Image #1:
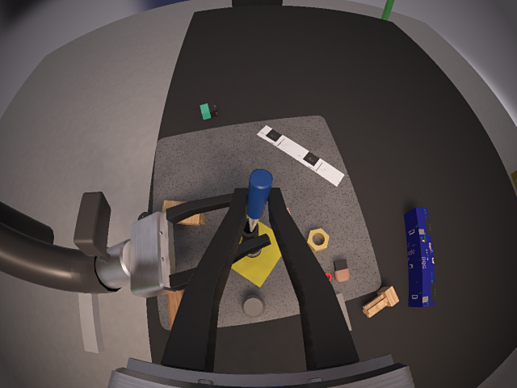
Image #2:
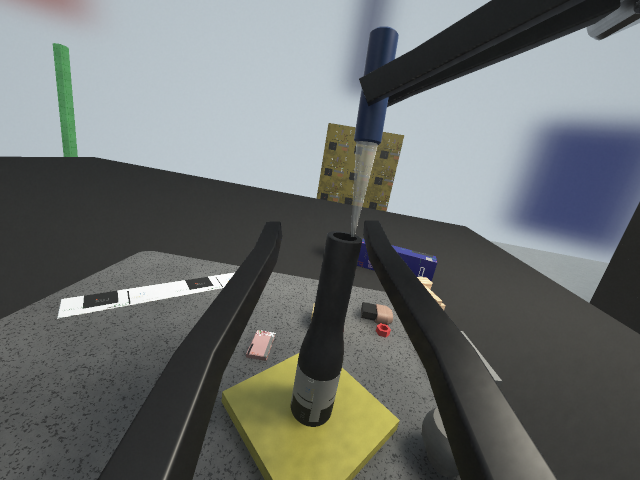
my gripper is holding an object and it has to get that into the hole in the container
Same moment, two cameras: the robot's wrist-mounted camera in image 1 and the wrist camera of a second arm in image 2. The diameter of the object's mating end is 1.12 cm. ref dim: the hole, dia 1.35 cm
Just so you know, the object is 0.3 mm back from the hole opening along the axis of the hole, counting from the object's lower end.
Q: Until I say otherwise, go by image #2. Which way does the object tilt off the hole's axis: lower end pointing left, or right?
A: Right

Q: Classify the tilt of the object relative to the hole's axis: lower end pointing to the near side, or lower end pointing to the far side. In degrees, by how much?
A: 5.3° to the near side

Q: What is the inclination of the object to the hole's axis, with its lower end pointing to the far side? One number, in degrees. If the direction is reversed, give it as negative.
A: -5.3

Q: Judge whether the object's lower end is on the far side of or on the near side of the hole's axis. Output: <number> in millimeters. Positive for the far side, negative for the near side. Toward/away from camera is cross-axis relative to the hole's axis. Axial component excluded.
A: +2
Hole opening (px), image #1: (249, 227)
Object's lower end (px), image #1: (251, 230)
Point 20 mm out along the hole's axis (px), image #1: (248, 221)
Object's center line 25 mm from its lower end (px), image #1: (252, 222)
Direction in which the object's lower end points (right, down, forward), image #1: [-0.09, 0.46, 0.88]
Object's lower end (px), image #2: (352, 236)
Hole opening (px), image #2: (344, 236)
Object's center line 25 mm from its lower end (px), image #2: (359, 191)
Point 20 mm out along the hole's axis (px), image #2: (351, 201)
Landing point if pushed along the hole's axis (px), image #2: (352, 237)
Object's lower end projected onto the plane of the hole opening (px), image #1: (251, 231)

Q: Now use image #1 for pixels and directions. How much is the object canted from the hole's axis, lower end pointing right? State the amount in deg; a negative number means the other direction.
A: -5.5
